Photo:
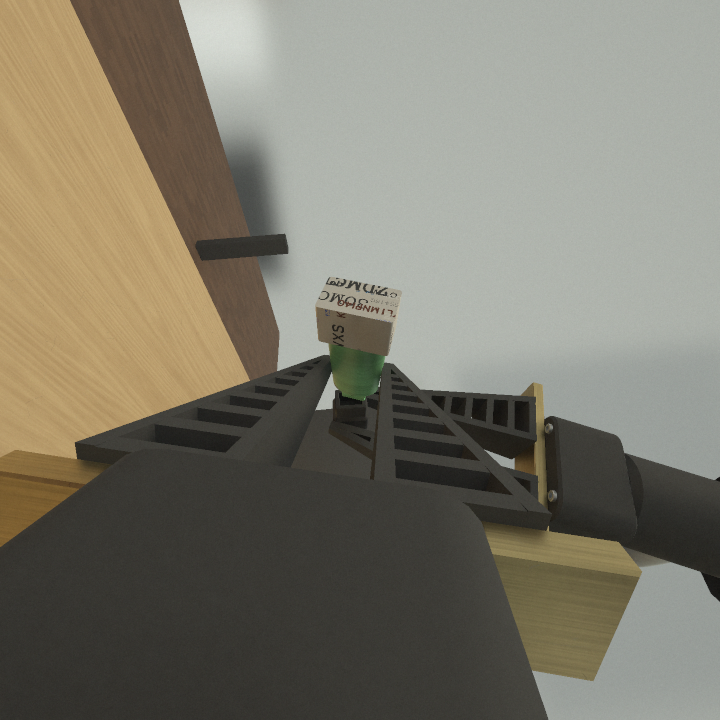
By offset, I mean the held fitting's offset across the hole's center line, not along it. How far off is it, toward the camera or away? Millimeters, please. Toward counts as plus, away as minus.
+2.4 mm

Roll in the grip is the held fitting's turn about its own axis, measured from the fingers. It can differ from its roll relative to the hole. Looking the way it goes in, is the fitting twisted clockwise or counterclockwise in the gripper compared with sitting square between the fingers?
It's twisted clockwise in the gripper.

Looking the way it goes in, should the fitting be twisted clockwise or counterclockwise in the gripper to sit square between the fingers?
It should be twisted counterclockwise in the gripper.

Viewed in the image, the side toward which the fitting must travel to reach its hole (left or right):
Left

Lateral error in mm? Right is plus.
2.1 mm

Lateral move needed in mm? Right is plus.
-2.1 mm

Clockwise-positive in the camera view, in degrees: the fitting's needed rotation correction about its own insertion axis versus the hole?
-18.9°

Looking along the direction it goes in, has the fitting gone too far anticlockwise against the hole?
No

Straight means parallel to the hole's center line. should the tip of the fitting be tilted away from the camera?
yes
